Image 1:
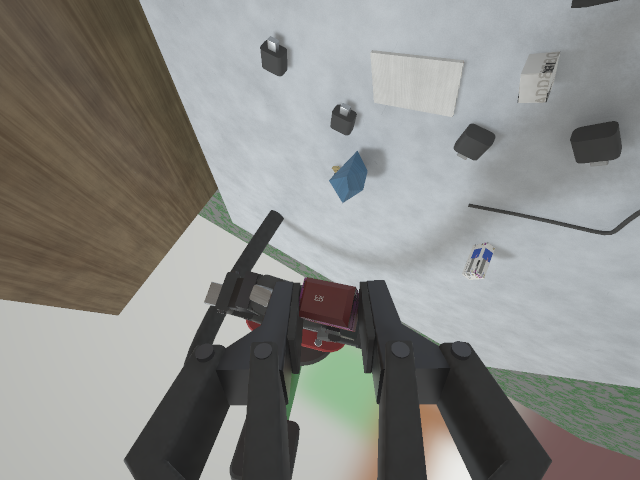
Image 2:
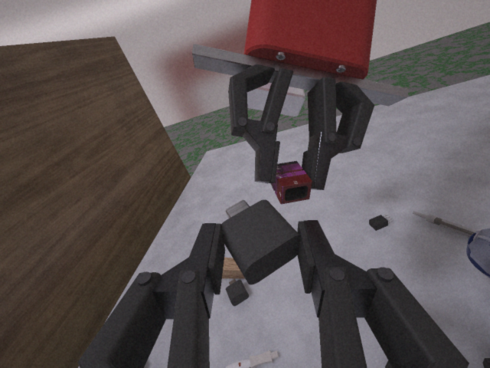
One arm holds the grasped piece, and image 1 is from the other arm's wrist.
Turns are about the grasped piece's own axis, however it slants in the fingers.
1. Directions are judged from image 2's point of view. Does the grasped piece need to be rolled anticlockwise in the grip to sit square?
no

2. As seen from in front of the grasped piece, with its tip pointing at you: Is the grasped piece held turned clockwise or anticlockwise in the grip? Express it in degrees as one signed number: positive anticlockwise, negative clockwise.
-7
